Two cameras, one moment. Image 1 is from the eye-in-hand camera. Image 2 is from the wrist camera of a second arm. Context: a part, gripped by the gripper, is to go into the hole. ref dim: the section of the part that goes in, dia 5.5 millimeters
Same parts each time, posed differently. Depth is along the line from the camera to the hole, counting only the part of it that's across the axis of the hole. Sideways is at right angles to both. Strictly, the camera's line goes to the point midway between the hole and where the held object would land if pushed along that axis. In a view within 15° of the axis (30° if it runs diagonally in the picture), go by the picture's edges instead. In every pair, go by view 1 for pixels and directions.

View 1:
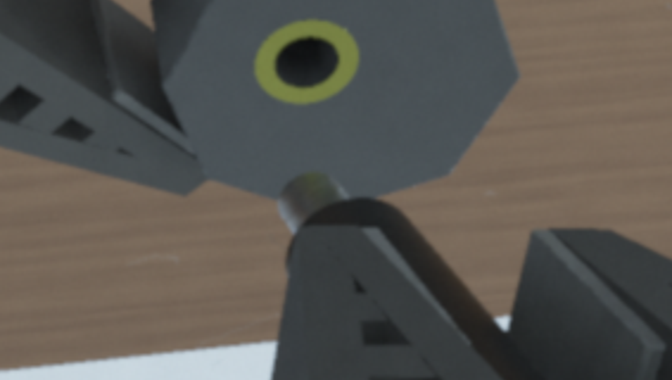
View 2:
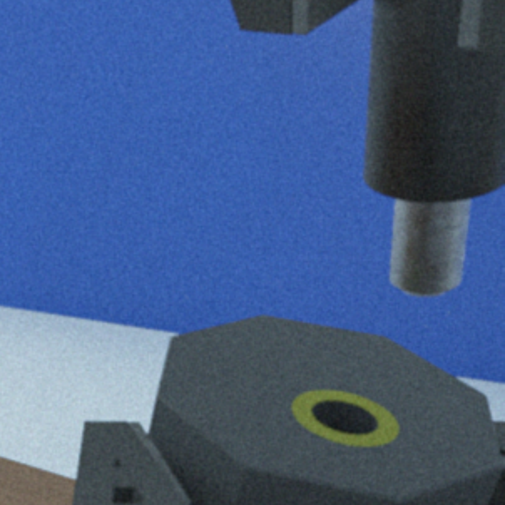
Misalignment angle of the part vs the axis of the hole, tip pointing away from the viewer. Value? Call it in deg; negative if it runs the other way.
+8
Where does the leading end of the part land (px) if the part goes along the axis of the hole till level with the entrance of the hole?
(287, 121)

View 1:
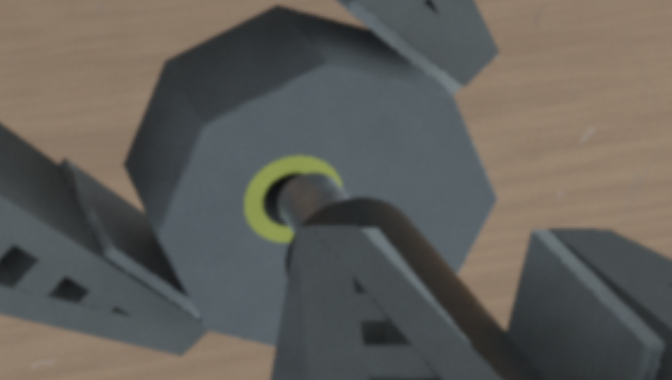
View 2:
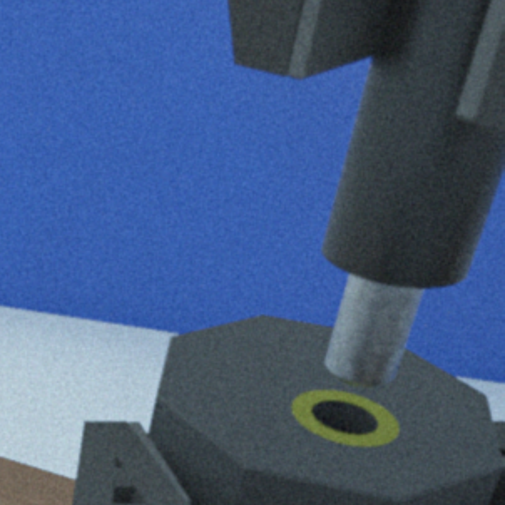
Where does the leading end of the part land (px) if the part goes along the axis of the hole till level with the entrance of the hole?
(284, 164)

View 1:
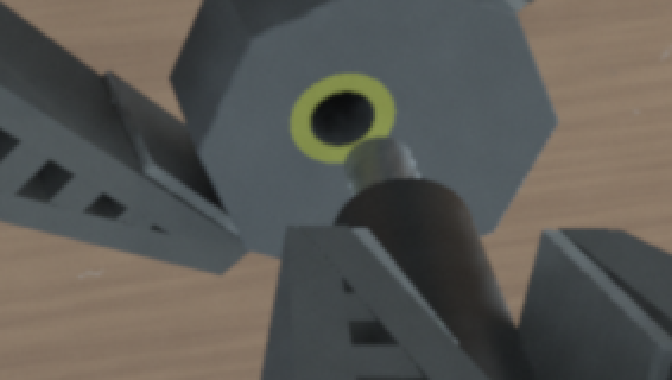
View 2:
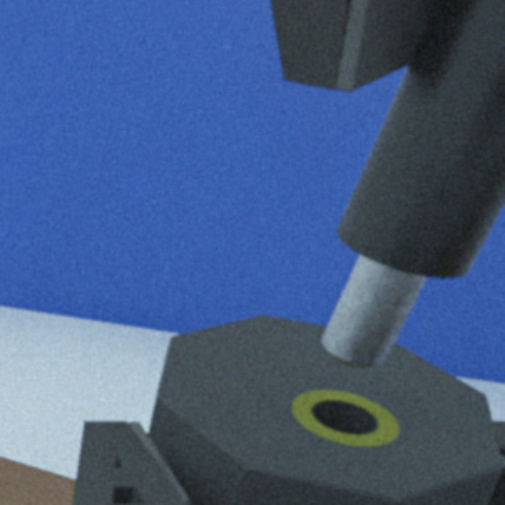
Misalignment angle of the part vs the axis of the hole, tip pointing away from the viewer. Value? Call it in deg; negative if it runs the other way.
-1
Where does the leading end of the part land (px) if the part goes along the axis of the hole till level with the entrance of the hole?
(359, 129)
